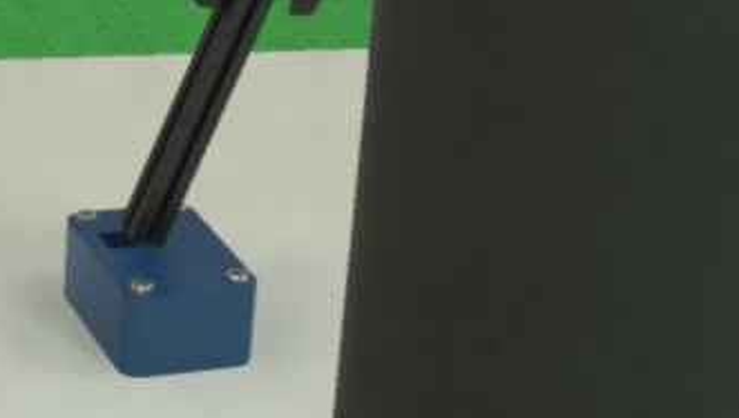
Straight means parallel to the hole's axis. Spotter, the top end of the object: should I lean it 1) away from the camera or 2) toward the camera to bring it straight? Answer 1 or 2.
2

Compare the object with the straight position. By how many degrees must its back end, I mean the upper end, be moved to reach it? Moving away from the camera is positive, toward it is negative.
-8°

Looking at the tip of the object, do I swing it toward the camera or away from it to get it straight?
Away

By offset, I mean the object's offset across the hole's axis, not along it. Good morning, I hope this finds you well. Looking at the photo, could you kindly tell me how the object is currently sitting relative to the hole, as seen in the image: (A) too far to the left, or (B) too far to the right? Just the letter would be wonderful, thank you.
B

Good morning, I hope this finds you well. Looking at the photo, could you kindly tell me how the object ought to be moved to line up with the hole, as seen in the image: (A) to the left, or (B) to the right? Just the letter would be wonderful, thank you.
A

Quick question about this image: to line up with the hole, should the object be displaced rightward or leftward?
It should be displaced leftward.

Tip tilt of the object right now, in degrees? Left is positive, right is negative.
+20°

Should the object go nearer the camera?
No

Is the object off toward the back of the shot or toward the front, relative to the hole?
Toward the front
